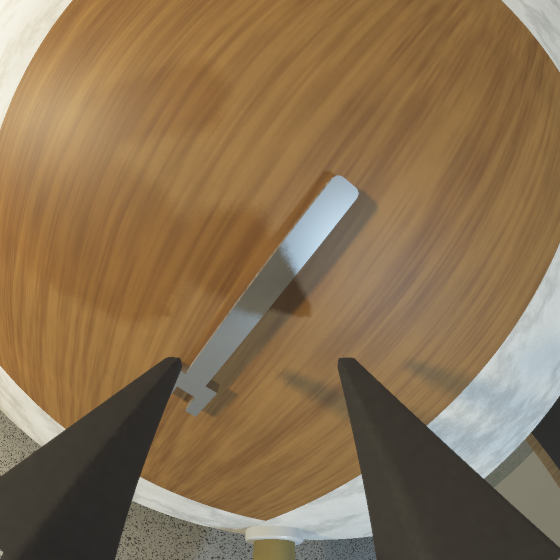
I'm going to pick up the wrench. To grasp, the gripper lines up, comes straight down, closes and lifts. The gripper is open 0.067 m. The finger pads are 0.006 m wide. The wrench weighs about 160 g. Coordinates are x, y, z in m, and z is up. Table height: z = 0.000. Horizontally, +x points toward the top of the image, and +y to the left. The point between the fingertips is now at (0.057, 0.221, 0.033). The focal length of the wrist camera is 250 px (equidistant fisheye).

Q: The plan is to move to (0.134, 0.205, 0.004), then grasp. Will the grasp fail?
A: Yes.

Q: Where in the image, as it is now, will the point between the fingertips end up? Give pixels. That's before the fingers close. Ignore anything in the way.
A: (295, 173)

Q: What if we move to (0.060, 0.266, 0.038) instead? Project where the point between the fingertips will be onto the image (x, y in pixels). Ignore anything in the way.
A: (152, 360)
